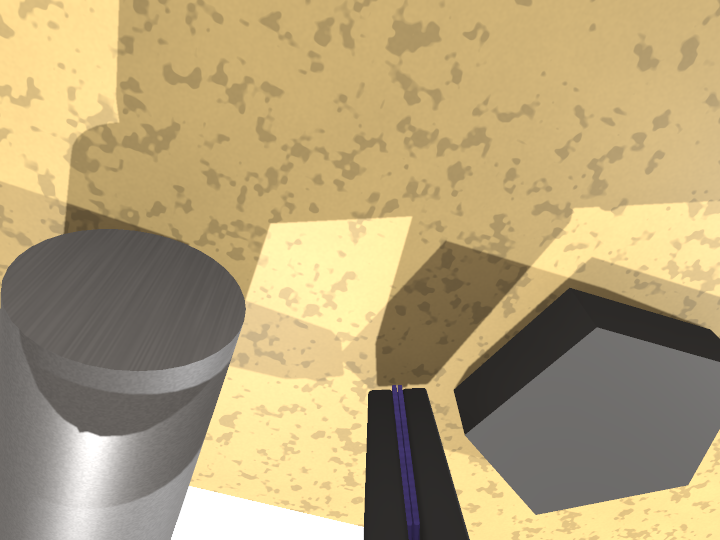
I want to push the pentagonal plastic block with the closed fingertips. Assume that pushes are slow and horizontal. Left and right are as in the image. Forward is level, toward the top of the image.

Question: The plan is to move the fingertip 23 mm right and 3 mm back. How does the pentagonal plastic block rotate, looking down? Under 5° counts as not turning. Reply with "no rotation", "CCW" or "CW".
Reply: no rotation
